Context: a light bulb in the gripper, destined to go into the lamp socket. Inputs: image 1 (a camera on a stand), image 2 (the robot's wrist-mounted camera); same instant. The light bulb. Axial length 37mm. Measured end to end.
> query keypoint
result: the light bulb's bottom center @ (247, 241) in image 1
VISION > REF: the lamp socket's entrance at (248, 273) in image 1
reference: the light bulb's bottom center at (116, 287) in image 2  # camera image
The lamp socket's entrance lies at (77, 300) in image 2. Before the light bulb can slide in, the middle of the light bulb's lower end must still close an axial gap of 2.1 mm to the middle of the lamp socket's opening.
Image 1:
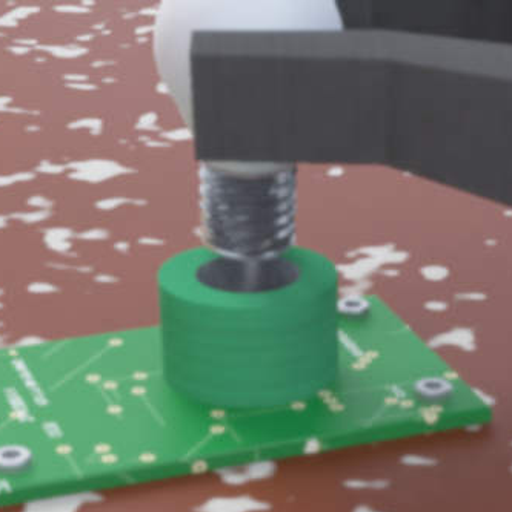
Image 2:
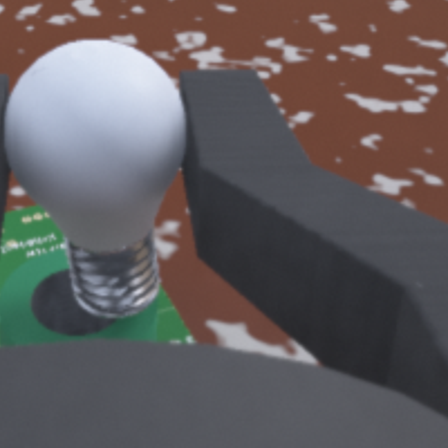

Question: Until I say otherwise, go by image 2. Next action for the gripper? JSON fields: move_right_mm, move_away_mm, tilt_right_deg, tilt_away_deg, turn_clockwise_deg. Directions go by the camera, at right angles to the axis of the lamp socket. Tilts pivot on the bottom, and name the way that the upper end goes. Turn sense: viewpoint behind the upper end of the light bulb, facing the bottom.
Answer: {"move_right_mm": -5.4, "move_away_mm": 0.0, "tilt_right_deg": 6, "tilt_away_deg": 2, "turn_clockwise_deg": 0}
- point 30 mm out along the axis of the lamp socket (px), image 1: (239, 31)
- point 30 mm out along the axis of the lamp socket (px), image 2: (71, 110)
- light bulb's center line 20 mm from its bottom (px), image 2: (100, 168)
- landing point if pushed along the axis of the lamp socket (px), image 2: (117, 299)
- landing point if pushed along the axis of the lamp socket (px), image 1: (248, 257)
